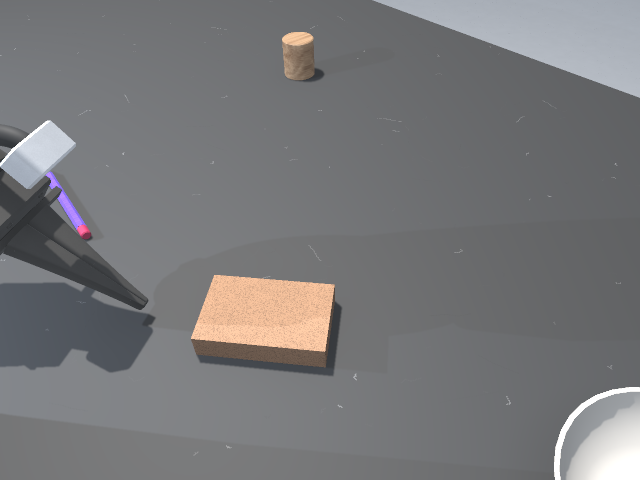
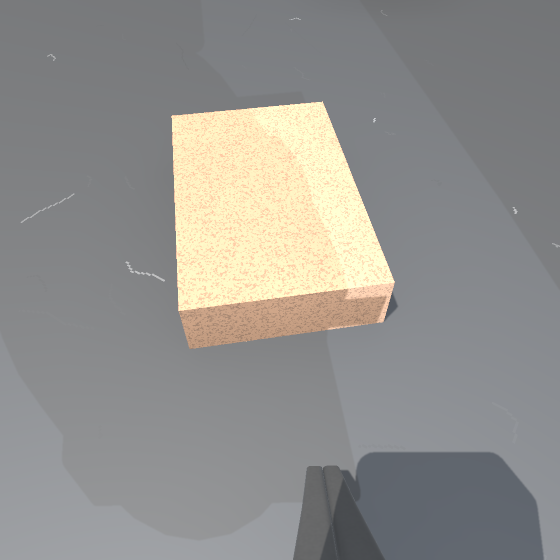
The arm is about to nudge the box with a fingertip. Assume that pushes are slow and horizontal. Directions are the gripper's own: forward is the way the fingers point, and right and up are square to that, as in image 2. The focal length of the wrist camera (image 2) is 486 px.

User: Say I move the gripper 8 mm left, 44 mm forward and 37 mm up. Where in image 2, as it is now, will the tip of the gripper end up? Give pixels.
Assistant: (284, 291)

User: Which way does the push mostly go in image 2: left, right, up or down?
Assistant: up

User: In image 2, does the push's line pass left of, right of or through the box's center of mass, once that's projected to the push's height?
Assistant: Through it

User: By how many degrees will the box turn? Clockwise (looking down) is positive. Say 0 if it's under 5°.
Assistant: 0

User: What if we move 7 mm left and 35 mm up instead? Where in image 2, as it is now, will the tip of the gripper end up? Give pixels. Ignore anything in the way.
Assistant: (290, 343)

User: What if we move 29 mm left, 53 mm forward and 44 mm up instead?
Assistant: (218, 266)

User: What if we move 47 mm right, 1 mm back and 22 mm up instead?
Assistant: (530, 393)

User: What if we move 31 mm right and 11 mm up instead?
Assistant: (453, 438)
